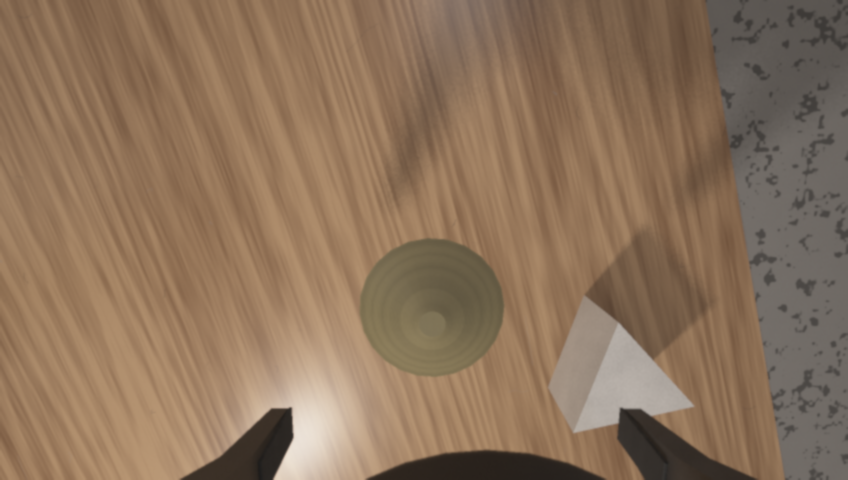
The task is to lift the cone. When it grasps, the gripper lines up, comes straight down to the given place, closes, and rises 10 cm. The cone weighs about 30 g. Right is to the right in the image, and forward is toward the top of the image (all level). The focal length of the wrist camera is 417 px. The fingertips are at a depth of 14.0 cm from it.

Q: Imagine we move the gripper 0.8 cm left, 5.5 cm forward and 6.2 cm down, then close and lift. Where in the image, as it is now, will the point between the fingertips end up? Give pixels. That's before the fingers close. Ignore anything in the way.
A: [430, 232]

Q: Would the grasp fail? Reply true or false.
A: true
